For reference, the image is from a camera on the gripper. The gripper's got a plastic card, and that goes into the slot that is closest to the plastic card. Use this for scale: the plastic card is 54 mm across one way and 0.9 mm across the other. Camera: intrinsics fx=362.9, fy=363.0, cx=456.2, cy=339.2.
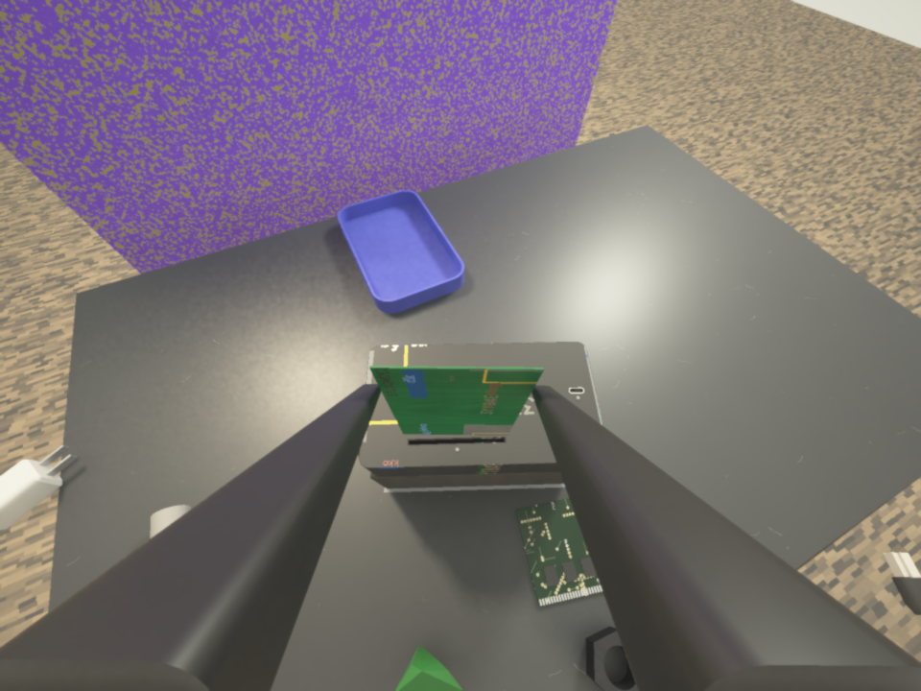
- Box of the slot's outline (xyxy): [408, 437, 505, 444]
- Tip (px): (455, 434)
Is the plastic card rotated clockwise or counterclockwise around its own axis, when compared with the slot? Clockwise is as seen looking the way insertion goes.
Clockwise
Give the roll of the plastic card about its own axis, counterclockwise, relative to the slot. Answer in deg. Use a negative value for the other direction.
-2
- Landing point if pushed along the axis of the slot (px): (455, 443)
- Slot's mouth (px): (456, 441)
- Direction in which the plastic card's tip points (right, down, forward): [-0.01, 0.47, 0.88]
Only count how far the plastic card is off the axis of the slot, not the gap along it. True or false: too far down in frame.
True
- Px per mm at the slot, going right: 1.7
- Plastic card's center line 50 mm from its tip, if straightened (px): (455, 403)
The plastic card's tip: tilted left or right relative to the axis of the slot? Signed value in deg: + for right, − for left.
0
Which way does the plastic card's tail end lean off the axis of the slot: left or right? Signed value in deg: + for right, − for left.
0
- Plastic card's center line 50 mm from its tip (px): (456, 404)
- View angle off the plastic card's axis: 13°
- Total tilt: 0°
